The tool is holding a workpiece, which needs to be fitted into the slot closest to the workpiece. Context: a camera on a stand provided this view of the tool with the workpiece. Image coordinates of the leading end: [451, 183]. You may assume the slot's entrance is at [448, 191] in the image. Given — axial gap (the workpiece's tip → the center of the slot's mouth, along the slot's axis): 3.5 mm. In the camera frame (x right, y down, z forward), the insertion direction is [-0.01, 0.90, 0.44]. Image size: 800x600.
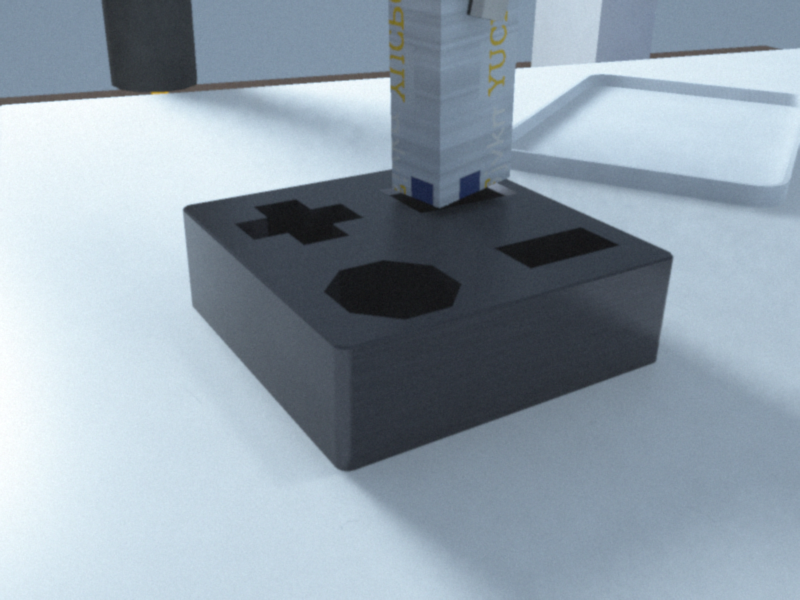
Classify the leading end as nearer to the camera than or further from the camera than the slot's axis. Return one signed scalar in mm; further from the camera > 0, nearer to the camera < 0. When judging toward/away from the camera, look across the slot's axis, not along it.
-1.3
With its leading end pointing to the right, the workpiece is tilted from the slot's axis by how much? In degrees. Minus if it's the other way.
1.4
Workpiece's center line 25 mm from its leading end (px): [452, 116]
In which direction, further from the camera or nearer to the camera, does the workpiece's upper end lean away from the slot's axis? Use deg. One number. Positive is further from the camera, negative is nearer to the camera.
-4.6
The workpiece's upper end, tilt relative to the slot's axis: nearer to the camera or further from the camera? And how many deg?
Nearer, 4.6°
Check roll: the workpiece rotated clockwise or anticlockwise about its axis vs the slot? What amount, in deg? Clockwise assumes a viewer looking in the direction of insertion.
Anticlockwise, 12.5°
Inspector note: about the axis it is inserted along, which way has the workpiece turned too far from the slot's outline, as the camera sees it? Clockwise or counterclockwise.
counterclockwise
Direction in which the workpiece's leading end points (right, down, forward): [0.02, 0.86, 0.51]
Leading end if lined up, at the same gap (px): [449, 182]
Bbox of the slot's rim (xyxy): [386, 174, 510, 210]
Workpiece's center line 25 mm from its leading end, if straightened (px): [454, 114]
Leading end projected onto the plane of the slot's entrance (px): [451, 192]
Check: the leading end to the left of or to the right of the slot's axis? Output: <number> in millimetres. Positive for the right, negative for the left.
1.0
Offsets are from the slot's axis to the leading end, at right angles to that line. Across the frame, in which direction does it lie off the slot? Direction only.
right
